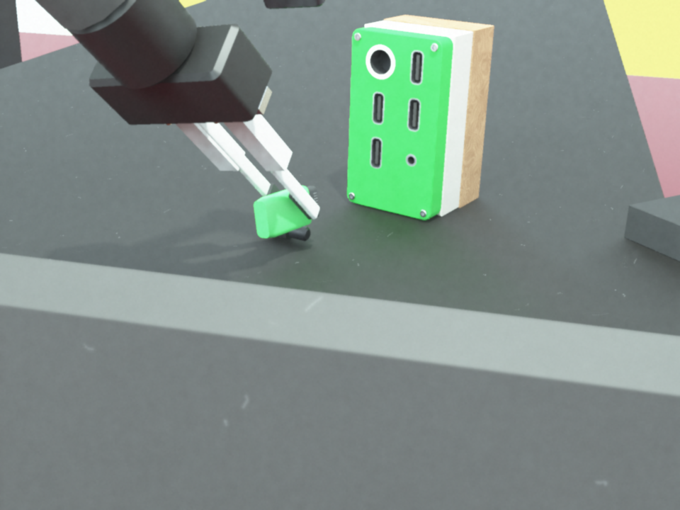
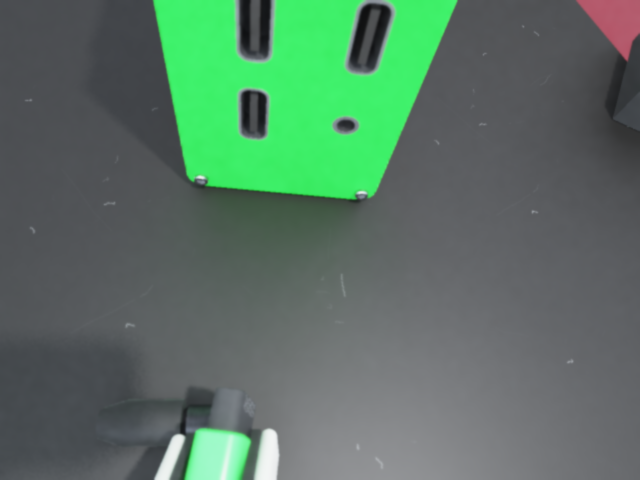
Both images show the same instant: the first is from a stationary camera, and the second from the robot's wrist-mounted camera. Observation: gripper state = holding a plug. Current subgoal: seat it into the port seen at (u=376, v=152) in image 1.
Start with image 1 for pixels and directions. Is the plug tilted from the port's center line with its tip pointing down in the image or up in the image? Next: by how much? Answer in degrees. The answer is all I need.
3 deg down
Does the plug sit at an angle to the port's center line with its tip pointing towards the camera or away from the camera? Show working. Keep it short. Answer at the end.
If it were straight, the plug would be seen about 39° from end-on
It's seen about 44° from end-on
Its back end leans 44 - 39 = 5° away from the camera, so its tip points towards the camera
Answer: towards
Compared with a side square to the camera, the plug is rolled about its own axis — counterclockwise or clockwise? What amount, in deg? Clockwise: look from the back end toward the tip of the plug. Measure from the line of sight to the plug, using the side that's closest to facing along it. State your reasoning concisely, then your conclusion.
Across its tip, its midline runs from (312, 185) to (315, 216)
Square to the camera, that would run from (308, 186) to (319, 216)
So it's rolled about 18° clockwise
Answer: 18 deg clockwise
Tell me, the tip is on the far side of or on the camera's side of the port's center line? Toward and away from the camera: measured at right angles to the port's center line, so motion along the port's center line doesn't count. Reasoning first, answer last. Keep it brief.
Image 1: tip at (313, 201), port at (376, 152)
Image 2: tip at (237, 396), port at (253, 115)
Let g be the gap along the axis, d the offset away from image 1's camera, and s the offset downward in image 1
s ≈ 14.2 mm
In image 1 it looks 50.9 mm out along the axis: 0.57 g + 0.82 d - 0.01 s = 50.9
In image 2 it looks 4.1 mm across the axis (right is positive): -0.83 d + 0.56 s = 4.1
Solving: g = 82.9 mm, d = 4.6 mm
Answer: far side
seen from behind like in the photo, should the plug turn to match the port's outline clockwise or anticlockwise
clockwise
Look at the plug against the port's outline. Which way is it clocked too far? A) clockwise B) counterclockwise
B
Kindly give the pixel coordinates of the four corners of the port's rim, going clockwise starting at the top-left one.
(372, 137), (381, 139), (380, 168), (371, 166)
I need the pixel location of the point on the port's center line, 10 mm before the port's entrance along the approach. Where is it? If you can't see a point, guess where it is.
(369, 155)
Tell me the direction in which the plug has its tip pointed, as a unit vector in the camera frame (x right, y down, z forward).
[0.64, -0.27, 0.72]
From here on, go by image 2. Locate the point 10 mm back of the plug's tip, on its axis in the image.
(229, 437)
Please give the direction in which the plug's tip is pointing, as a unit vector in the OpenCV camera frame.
[0.12, -0.87, 0.48]
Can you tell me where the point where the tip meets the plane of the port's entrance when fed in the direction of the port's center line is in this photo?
(262, 145)
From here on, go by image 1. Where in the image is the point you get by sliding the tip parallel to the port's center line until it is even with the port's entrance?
(378, 172)
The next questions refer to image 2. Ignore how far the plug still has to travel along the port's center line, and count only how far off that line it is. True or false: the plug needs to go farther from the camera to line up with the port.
False
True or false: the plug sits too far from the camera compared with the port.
True
